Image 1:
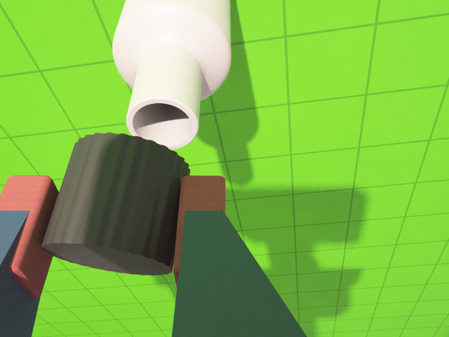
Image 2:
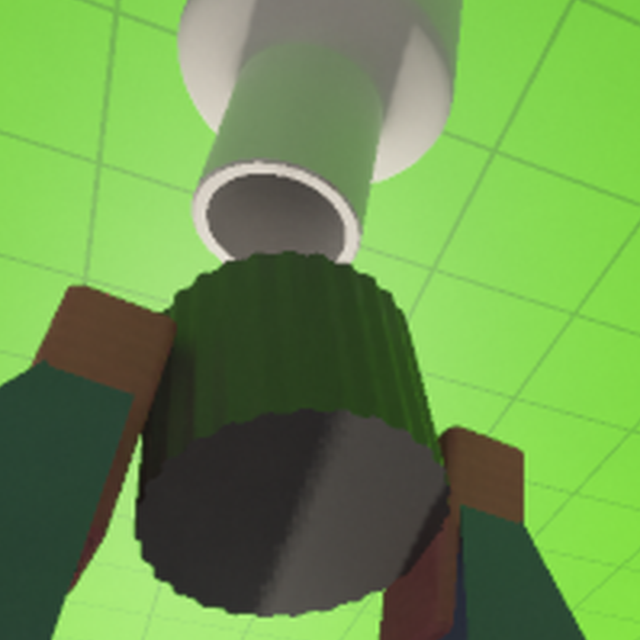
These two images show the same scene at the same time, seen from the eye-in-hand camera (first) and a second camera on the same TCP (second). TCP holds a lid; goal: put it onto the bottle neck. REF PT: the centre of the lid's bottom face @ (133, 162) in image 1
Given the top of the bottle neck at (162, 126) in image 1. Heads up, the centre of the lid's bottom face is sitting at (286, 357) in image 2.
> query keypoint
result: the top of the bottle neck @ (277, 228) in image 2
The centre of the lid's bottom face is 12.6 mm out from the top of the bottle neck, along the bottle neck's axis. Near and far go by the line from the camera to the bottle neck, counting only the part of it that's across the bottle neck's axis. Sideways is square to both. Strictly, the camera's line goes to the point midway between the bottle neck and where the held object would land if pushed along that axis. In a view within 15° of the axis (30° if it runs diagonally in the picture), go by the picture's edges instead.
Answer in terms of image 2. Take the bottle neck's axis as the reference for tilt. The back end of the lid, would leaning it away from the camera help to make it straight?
Yes
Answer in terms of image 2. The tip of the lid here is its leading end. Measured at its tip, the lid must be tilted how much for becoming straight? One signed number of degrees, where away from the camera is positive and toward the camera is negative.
-14°
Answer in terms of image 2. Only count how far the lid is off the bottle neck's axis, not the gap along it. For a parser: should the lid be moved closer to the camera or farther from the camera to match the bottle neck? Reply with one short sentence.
It should be moved closer to the camera.
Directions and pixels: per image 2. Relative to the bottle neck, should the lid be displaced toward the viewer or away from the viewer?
Toward the viewer
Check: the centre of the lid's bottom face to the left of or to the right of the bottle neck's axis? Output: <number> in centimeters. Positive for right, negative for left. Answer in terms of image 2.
0.36
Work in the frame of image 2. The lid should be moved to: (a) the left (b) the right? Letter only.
a
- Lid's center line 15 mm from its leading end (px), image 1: (114, 237)
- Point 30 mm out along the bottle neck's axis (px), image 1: (144, 247)
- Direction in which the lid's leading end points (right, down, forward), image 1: [0.13, -0.90, 0.42]
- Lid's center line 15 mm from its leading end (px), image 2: (296, 480)
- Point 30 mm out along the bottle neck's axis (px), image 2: (201, 503)
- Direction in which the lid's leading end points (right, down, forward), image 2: [-0.25, -0.62, 0.74]
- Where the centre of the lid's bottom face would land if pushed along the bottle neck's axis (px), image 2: (308, 260)
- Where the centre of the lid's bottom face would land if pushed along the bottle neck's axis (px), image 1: (142, 118)
